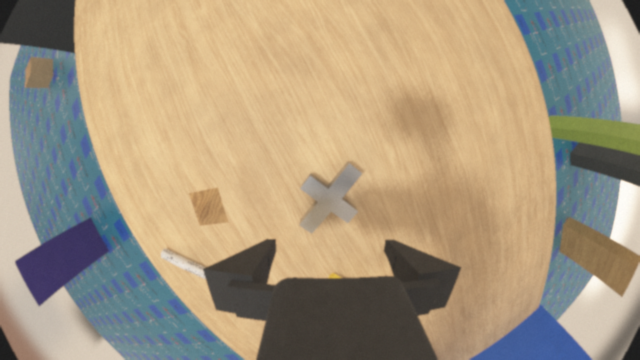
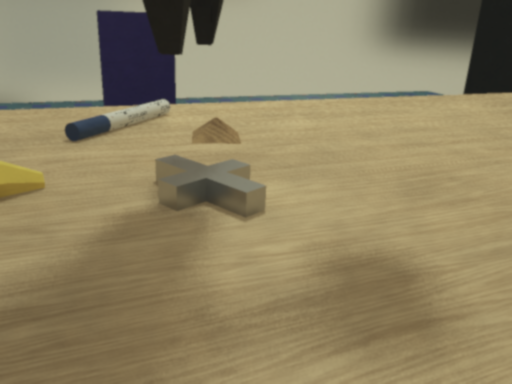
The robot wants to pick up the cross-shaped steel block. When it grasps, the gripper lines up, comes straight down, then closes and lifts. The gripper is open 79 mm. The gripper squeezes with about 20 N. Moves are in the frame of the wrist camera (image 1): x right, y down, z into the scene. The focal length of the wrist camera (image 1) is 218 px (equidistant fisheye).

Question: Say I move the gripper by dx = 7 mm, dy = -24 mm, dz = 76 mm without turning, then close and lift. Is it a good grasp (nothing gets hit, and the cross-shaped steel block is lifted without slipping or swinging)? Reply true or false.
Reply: true
